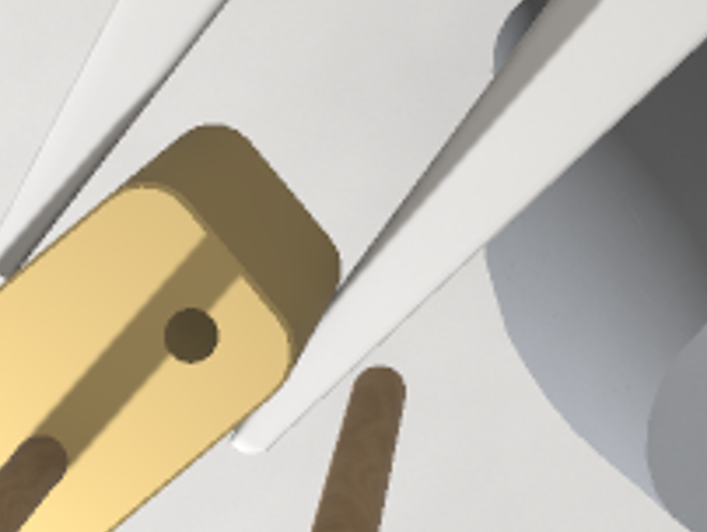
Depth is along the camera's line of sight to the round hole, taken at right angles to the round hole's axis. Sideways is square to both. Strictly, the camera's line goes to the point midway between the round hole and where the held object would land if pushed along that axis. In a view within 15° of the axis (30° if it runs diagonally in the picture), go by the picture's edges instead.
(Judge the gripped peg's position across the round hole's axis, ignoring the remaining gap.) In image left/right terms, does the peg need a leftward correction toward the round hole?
Yes

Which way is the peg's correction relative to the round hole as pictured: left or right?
Left

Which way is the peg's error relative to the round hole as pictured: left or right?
Right

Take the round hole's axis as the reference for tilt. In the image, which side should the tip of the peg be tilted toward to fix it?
Right
